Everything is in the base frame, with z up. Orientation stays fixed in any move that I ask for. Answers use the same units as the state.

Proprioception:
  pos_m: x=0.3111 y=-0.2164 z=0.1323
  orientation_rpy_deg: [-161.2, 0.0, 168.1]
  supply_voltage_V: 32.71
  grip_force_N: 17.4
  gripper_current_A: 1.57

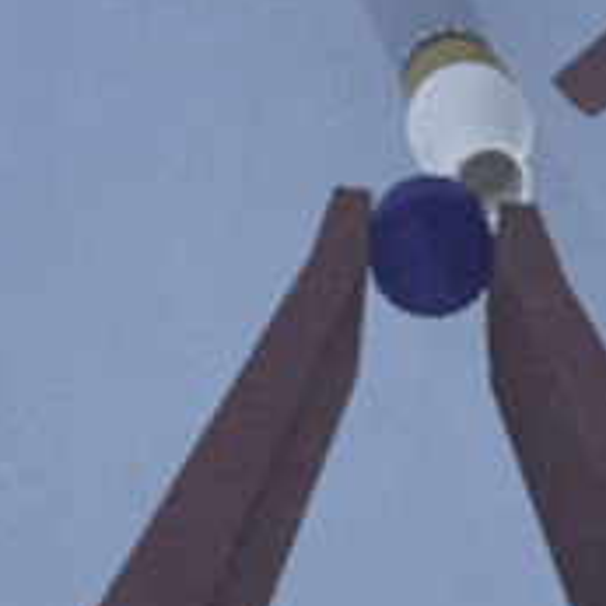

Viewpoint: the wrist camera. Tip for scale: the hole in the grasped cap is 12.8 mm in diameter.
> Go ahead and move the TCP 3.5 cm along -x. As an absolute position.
x=0.2761 y=-0.2164 z=0.1323
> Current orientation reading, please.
[-161.2, 0.0, 168.1]
